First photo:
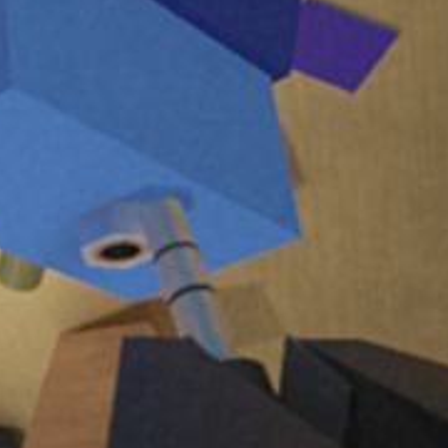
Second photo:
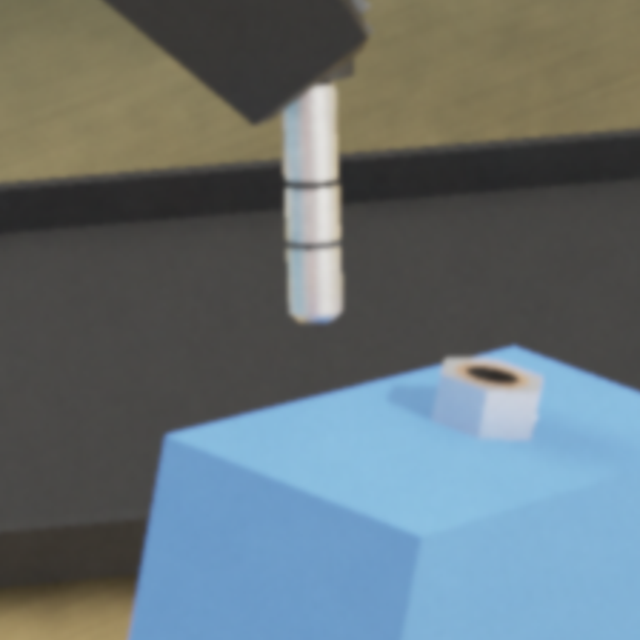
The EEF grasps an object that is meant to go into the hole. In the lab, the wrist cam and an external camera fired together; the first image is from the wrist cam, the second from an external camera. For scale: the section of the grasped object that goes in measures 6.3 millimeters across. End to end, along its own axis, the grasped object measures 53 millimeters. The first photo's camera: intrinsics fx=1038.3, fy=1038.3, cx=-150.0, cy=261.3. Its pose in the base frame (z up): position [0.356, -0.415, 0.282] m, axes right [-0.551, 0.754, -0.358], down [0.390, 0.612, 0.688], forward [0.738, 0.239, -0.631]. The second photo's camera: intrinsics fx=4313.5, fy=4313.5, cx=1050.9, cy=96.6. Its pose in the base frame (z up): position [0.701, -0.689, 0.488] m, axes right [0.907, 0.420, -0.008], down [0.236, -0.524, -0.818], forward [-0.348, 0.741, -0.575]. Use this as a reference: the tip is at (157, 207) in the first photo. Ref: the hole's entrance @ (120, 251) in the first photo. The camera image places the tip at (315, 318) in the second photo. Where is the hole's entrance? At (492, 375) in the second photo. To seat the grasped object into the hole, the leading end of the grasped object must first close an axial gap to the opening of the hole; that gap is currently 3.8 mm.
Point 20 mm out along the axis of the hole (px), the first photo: (133, 362)
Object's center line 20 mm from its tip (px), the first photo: (199, 318)
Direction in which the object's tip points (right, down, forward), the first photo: [-0.11, -0.79, 0.60]
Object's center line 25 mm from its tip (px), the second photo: (309, 117)
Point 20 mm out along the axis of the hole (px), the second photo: (522, 222)
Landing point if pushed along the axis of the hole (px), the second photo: (310, 348)
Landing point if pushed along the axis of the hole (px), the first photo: (154, 185)

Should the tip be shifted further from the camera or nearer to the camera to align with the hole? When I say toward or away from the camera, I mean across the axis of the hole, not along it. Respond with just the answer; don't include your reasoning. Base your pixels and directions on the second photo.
Further

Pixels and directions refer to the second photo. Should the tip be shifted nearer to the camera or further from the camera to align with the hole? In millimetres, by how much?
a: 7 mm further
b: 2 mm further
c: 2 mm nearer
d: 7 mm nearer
b

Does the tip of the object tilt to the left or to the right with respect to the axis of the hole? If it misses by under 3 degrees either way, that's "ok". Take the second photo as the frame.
Right

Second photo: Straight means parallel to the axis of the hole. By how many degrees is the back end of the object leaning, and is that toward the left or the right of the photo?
12°, toward the left.

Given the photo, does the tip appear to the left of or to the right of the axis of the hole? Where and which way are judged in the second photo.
Left

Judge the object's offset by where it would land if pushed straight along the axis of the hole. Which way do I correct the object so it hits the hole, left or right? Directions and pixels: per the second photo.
right

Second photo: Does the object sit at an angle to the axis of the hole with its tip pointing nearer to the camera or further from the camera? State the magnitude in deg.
Nearer, 6 degrees

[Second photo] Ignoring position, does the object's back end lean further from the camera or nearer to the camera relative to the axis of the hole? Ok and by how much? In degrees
Further, 6 degrees
